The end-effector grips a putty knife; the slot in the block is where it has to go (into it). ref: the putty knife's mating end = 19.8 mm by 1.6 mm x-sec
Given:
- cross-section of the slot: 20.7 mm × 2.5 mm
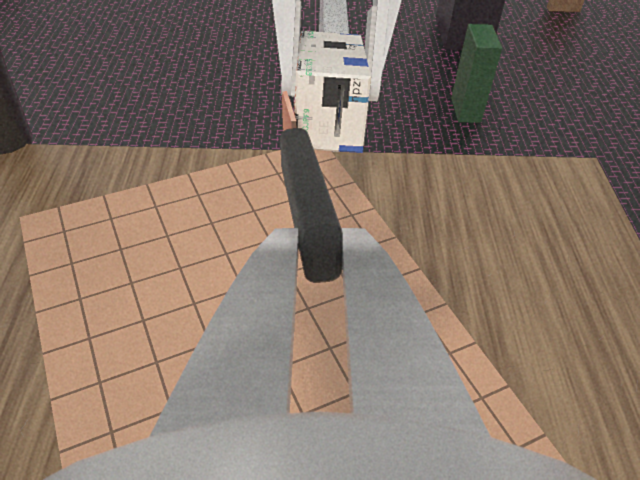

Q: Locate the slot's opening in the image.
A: (339, 111)

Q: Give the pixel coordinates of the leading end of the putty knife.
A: (283, 110)

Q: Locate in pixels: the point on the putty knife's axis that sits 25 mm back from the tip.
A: (290, 134)

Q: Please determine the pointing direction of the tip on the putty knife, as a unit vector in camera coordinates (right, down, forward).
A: [-0.14, -0.52, 0.84]

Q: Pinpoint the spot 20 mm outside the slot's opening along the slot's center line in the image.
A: (340, 130)

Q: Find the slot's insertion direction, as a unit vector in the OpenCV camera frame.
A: [0.00, -0.53, 0.85]

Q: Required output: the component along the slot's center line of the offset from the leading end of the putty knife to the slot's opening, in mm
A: 0.2

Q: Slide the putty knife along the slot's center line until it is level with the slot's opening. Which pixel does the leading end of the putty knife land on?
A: (283, 110)

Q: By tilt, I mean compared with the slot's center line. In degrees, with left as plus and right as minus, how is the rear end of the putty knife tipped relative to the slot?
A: -8°

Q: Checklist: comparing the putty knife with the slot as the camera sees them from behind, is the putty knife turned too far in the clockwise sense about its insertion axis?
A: No

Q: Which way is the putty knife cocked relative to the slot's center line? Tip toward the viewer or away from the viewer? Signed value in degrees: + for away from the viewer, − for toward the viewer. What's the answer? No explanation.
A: 0

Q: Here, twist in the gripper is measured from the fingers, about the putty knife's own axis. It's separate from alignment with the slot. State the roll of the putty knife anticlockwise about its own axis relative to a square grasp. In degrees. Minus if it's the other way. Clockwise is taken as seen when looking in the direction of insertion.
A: 0
